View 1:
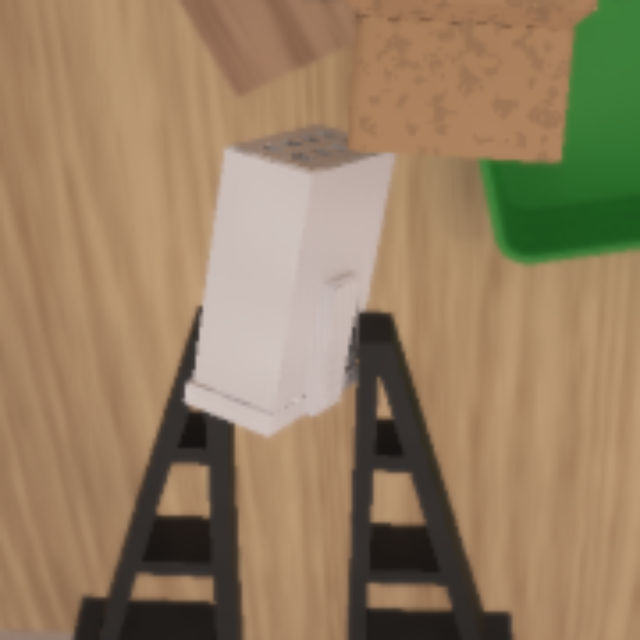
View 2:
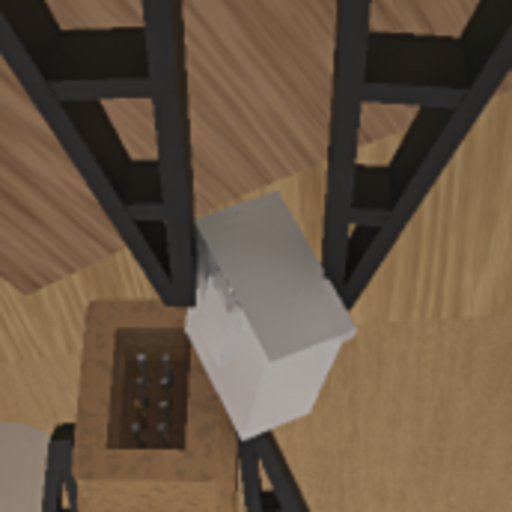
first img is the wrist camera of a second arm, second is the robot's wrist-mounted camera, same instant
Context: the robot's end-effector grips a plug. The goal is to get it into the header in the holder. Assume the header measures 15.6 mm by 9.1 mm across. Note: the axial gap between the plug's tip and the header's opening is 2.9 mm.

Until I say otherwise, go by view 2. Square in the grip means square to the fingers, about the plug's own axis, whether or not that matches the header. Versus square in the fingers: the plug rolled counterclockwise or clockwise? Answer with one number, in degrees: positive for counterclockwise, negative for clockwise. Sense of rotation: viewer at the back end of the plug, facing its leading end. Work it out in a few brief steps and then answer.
Across its leading end, its midline runs from (212, 384) to (280, 358)
Square in the fingers, that would run from (209, 368) to (283, 374)
So it's rolled about 28° counterclockwise
So: 28
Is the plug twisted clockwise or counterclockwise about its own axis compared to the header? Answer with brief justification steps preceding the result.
Across its leading end, its midline runs from (212, 384) to (280, 358)
Matched to the header, that would run from (209, 368) to (283, 374)
So it's rolled about 28° counterclockwise
So: counterclockwise
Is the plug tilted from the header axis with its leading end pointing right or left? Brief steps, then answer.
Leading end at (246, 371)
20 mm back along its center line: (269, 290)
If it were straight, that would be at (243, 287)
The difference has a component of 25.4 px right
At about 10.35 px/mm, that's 25.4 / 10.35 = 2.5 mm
Its back end leans asin(2.5 / 20) = 7° that way, so its leading end points left
So: left
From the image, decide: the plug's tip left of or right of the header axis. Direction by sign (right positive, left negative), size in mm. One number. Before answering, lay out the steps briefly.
Leading end at (246, 371), header at (149, 387)
Gap along the axis ≈ 2.9 mm
Pushed straight in, it lands at (247, 381)
Its miss has a component of 97.3 px right
Scale that way ≈ 8.64 px/mm
Offset = 97.3 / 8.64 = 11.3 mm
So: 11.3
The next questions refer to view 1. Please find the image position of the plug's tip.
(314, 145)
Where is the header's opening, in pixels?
(448, 122)
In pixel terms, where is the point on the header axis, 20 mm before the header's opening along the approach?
(432, 337)
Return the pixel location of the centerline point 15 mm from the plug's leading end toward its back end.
(287, 305)
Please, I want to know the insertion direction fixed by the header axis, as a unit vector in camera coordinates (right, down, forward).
[0.08, -0.88, -0.47]
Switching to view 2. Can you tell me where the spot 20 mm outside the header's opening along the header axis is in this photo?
(129, 308)
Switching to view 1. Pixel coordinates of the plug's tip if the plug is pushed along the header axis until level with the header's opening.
(316, 112)
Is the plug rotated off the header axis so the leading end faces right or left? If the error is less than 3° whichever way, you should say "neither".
right
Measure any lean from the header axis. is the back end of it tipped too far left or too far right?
left
